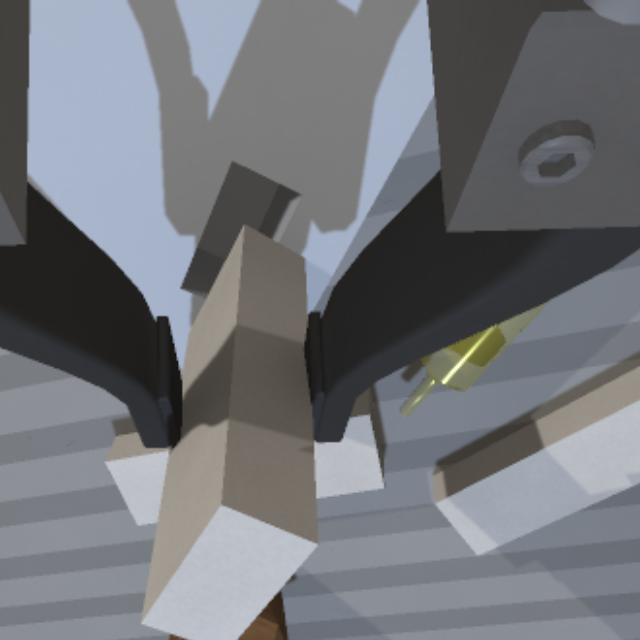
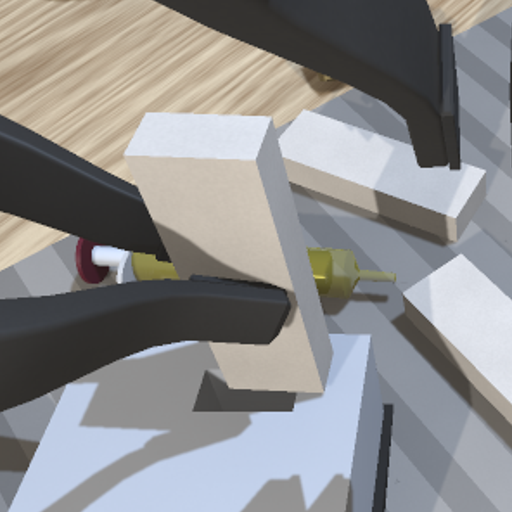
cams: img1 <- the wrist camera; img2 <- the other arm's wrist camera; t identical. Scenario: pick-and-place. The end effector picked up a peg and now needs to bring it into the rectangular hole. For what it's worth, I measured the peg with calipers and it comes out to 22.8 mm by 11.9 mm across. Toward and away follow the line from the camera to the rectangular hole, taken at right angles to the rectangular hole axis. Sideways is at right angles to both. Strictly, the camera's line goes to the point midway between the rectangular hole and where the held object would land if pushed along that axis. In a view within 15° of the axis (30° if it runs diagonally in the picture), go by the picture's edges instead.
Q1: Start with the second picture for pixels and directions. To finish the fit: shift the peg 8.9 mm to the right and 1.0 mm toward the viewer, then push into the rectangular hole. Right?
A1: No. That move goes the wrong way. Tilt the peg's tail end 3° away from the viewer, pivoting on its tip. Turn it 3° anticlockwise, as seen from its tail end. Shift the peg 8.9 mm to the left and 1.0 mm toward the viewer. Then slide it straight in.
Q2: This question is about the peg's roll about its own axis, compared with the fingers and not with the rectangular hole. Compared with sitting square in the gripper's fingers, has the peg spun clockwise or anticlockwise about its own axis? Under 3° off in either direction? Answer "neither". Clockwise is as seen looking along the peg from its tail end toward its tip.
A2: Clockwise
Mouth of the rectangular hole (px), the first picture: (238, 243)
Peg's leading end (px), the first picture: (244, 296)
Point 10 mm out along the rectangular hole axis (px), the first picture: (239, 271)
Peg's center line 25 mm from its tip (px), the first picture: (239, 372)
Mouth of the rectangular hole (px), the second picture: (248, 389)
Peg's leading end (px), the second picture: (282, 370)
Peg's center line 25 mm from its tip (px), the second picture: (258, 303)
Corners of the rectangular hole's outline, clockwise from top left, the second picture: (205, 369), (301, 369), (292, 411), (192, 411)
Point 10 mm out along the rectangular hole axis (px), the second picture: (238, 363)
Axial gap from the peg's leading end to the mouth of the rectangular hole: 1.8 mm
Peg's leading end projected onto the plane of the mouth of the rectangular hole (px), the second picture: (283, 374)
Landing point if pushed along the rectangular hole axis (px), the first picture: (244, 292)
